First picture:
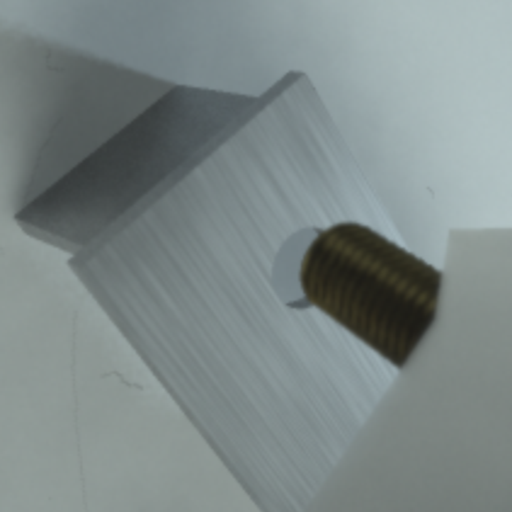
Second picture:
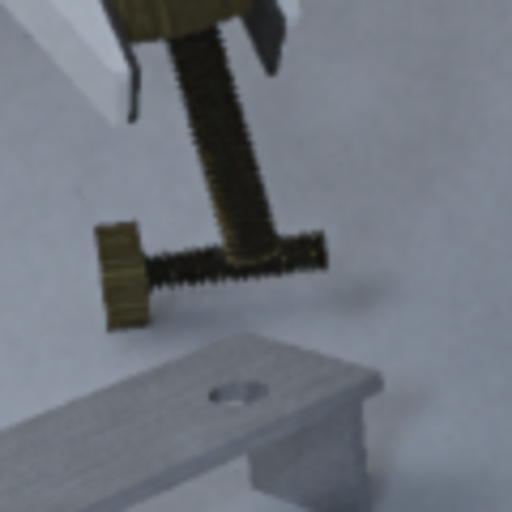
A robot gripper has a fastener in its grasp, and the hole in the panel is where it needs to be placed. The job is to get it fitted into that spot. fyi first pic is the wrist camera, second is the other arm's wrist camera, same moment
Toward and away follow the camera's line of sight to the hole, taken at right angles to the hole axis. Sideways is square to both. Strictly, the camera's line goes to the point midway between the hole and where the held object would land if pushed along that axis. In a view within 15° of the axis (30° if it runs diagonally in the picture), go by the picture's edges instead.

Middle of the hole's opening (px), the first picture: (306, 267)
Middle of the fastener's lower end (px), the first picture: (338, 263)
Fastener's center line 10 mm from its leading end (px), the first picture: (391, 299)
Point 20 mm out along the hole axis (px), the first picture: (409, 302)
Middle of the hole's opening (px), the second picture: (238, 392)
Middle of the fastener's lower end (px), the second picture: (255, 255)
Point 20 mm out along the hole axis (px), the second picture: (226, 280)
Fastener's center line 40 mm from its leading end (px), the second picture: (190, 28)
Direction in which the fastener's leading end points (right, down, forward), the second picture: [0.26, 0.92, 0.29]
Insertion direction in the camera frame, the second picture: [0.09, 0.94, 0.34]
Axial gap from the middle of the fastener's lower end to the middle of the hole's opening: 20.3 mm
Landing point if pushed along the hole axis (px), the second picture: (266, 366)
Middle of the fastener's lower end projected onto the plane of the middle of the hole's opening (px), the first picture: (236, 231)
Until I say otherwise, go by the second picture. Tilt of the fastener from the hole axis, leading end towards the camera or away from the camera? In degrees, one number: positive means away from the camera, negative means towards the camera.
-3
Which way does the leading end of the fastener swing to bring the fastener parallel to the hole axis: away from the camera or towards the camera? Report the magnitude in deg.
Away, 3°
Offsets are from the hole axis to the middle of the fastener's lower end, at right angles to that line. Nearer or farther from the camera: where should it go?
nearer
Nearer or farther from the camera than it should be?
farther
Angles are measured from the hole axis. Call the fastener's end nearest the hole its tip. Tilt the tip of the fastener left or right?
Left
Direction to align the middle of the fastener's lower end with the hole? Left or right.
Left
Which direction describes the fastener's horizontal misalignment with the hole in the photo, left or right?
Right
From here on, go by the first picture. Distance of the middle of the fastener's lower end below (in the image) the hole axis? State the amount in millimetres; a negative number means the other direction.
-1.6
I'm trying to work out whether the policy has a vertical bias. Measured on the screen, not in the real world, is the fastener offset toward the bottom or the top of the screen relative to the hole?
Top
